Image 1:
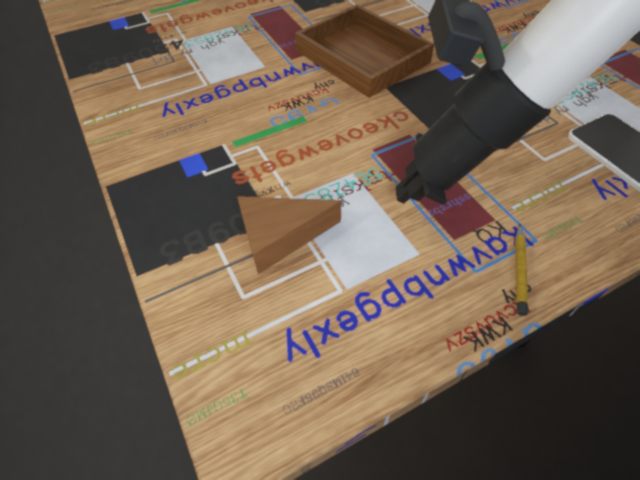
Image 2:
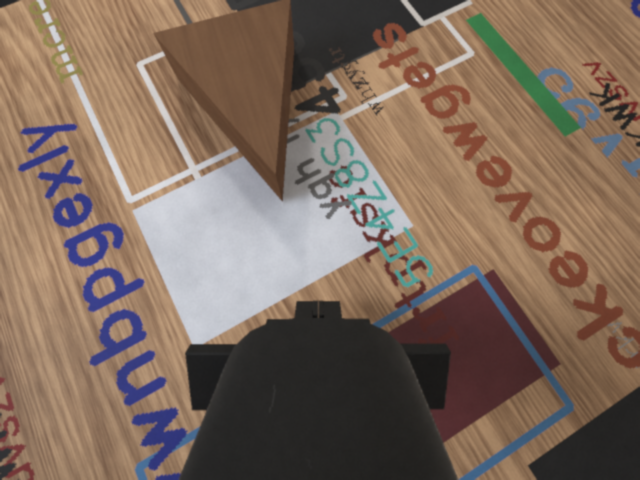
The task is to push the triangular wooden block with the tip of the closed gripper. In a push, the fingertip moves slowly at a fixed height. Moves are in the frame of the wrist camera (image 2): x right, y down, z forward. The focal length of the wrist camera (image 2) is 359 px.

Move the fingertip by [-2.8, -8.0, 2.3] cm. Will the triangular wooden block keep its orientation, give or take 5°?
Yes

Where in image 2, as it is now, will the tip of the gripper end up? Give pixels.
[266, 152]

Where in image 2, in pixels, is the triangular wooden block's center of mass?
[245, 86]

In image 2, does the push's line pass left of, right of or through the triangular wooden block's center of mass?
Through it

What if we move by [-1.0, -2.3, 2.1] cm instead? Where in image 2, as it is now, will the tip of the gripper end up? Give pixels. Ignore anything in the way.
[299, 258]

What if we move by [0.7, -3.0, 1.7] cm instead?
[331, 244]

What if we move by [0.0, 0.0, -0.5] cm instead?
[318, 311]
